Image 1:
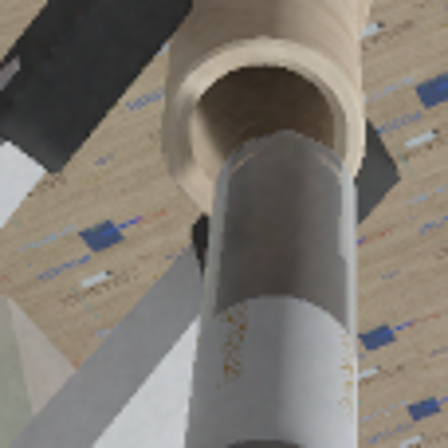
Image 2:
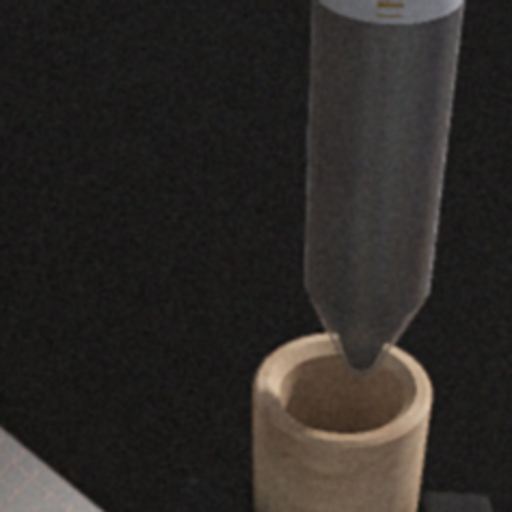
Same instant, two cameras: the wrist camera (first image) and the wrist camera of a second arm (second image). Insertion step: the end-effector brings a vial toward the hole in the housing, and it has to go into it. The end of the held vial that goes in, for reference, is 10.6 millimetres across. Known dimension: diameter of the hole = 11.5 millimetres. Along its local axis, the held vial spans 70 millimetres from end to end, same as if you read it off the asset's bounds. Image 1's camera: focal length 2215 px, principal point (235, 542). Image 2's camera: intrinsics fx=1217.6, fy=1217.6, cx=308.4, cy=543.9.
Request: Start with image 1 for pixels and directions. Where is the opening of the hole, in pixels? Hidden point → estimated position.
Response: (262, 138)
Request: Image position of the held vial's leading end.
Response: (287, 144)
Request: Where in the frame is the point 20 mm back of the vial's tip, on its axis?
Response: (280, 265)
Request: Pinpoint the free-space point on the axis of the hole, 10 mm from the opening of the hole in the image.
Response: (261, 192)
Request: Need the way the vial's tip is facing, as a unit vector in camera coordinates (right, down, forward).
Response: [0.04, -0.57, 0.82]
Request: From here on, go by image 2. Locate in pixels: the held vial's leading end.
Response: (360, 369)
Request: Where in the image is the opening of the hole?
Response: (342, 384)
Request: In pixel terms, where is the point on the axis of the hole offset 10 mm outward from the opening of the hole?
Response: (348, 291)
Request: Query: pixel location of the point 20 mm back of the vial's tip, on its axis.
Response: (374, 171)
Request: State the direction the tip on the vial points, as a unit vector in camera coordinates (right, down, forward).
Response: [-0.03, 0.67, 0.75]
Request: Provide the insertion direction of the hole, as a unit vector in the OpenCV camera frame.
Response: [-0.03, 0.69, 0.72]
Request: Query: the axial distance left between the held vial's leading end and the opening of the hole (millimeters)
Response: 0.9
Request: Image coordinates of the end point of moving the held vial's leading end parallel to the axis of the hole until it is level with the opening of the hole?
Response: (359, 377)
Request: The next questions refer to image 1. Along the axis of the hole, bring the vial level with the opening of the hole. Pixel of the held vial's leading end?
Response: (287, 140)
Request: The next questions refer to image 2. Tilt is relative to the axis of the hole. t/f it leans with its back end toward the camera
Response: true
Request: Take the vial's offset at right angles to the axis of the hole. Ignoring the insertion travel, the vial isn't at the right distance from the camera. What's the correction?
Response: Bring it closer to the camera.
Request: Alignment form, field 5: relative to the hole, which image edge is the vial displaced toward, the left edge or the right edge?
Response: Right edge
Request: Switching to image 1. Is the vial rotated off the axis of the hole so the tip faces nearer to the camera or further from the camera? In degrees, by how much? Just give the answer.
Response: 1° nearer
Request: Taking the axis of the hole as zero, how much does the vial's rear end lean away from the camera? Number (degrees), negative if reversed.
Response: 1
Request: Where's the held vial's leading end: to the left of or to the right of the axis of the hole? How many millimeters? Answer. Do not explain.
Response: 2.0 mm right
